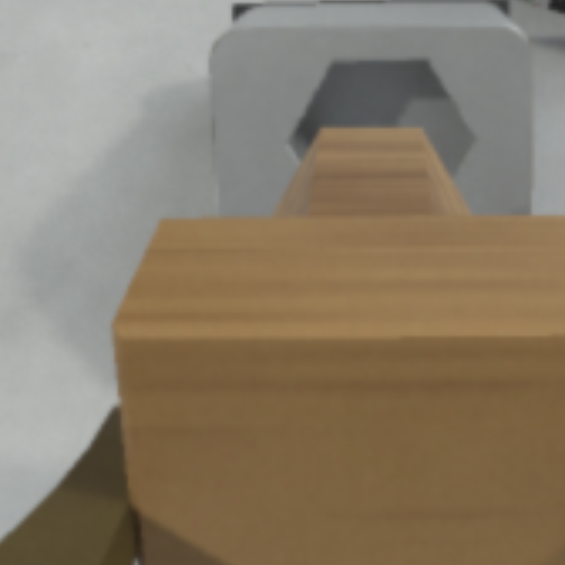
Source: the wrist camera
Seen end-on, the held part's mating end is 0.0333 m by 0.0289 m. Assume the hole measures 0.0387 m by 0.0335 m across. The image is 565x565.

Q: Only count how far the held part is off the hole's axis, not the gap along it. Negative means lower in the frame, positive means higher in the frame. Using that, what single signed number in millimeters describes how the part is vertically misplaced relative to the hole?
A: -2.3 mm
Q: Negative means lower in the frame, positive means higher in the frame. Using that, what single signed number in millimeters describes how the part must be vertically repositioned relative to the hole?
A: +2.3 mm
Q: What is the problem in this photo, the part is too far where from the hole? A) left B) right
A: A
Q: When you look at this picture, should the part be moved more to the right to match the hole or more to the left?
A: right
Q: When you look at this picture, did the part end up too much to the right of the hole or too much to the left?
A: left
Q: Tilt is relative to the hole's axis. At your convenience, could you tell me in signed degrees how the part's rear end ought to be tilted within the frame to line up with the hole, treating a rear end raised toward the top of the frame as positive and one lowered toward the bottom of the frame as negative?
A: +4°
